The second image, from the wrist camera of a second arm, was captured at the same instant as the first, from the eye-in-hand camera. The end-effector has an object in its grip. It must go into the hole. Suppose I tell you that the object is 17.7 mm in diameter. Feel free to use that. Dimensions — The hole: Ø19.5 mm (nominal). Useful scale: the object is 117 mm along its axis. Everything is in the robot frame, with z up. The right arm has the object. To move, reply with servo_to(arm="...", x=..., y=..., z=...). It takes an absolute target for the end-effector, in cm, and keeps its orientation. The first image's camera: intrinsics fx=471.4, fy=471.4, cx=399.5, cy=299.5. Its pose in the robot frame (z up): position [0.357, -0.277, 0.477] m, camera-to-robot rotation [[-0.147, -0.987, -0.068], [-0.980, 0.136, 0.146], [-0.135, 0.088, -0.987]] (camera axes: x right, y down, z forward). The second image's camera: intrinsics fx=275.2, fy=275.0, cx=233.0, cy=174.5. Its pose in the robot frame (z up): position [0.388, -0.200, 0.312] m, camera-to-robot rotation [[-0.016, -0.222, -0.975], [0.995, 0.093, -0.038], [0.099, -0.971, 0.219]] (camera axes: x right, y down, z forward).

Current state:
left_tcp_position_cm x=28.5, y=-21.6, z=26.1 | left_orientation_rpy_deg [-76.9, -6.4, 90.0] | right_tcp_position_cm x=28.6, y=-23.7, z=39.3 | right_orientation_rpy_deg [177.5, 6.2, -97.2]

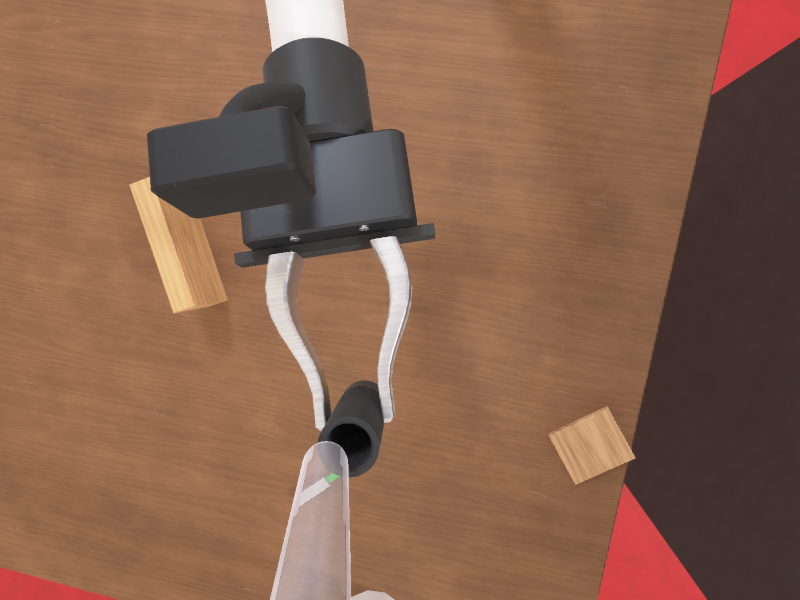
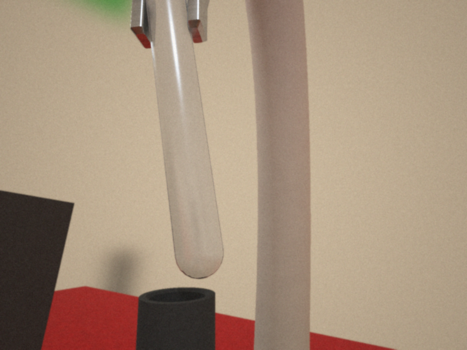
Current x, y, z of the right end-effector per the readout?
x=28.6, y=-23.7, z=39.3

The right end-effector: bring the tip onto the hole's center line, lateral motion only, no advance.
servo_to(arm="right", x=28.7, y=-24.5, z=39.2)
